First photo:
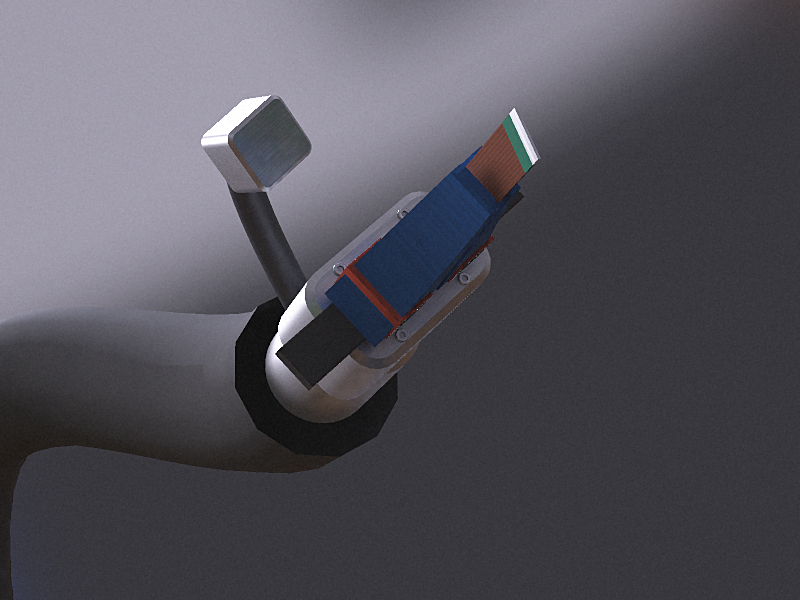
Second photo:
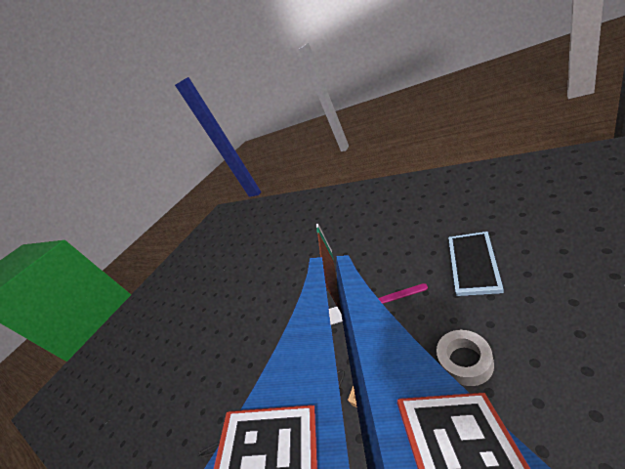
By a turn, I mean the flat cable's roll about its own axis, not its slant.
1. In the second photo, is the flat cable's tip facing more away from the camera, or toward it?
Away
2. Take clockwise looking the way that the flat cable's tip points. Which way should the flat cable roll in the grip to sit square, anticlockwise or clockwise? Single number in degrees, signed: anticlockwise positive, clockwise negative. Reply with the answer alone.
-22
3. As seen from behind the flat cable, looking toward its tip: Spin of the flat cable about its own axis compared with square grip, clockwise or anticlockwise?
Anticlockwise
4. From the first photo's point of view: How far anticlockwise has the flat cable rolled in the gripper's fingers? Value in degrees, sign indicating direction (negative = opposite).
-22
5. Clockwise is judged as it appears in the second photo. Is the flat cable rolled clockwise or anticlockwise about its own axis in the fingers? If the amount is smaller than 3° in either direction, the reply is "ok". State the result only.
Anticlockwise
